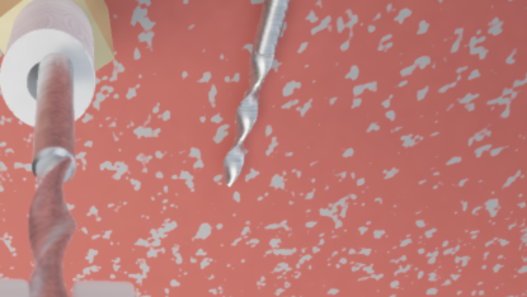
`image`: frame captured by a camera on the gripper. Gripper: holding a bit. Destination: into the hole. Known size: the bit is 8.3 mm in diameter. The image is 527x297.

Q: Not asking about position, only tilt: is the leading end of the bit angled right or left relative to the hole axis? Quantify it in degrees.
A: 2 degrees left
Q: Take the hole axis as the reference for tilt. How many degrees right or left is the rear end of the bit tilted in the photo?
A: 2° right.
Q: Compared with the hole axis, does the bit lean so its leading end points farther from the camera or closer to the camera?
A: Closer
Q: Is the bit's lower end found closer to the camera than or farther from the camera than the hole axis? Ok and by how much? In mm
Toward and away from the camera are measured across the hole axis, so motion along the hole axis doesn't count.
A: 4 mm closer
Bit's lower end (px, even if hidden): (56, 69)
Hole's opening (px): (47, 82)
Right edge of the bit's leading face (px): (69, 70)
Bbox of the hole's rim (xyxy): [26, 60, 68, 104]
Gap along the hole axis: 2 mm
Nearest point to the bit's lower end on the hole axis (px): (47, 86)
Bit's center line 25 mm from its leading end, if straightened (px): (52, 114)
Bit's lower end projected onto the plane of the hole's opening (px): (56, 65)
